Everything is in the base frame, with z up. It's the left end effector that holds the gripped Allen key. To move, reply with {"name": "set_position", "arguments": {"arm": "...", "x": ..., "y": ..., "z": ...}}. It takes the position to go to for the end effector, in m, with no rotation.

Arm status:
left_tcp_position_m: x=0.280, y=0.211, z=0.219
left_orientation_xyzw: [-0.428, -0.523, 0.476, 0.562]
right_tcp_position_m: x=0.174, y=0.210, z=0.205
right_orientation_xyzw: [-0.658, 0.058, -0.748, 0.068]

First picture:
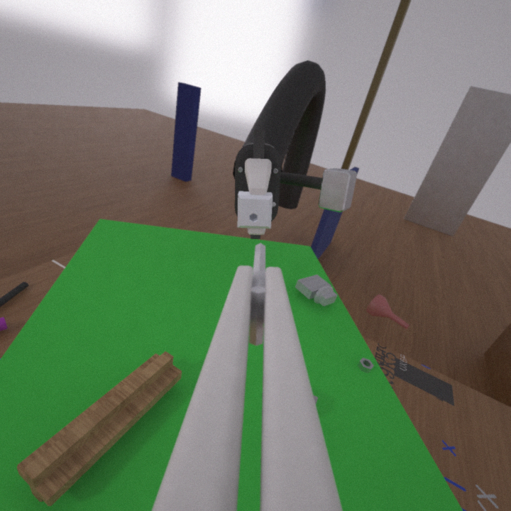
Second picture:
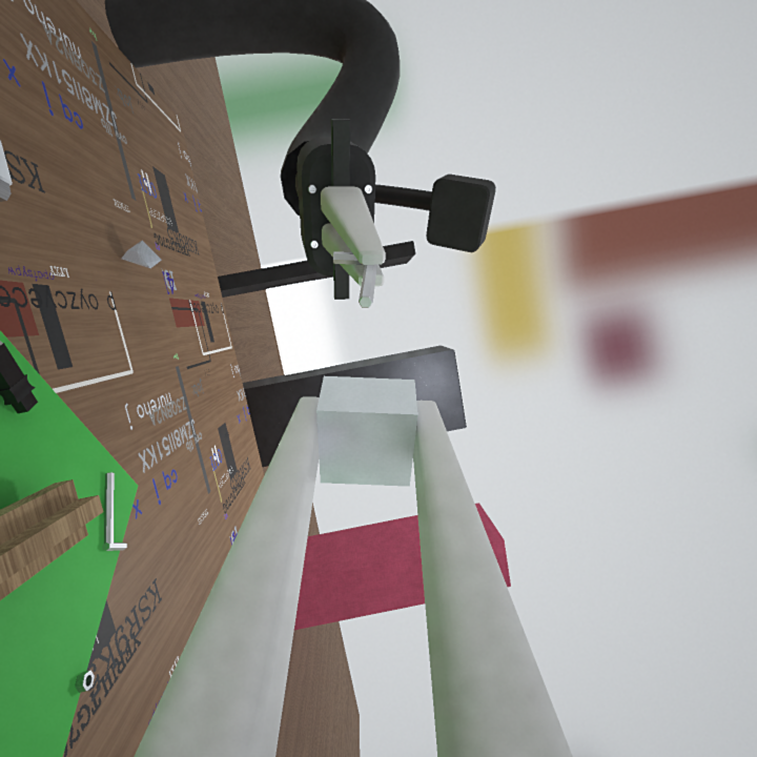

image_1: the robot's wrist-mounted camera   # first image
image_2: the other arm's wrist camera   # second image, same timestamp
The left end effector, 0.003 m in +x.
{"name": "set_position", "arguments": {"arm": "left", "x": 0.283, "y": 0.211, "z": 0.219}}

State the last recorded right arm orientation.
[-0.658, 0.058, -0.748, 0.068]
